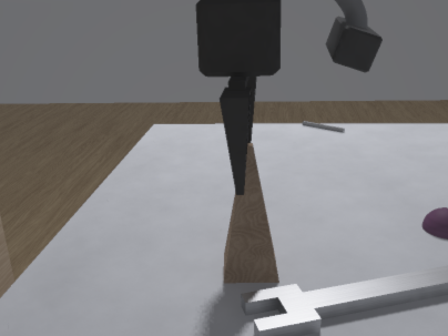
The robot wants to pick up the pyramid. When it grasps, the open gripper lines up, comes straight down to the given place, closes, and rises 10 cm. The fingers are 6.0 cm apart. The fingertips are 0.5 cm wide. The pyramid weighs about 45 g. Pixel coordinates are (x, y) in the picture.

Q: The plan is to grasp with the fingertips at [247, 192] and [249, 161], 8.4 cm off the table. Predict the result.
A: It's held firmly, and lifts cleanly.
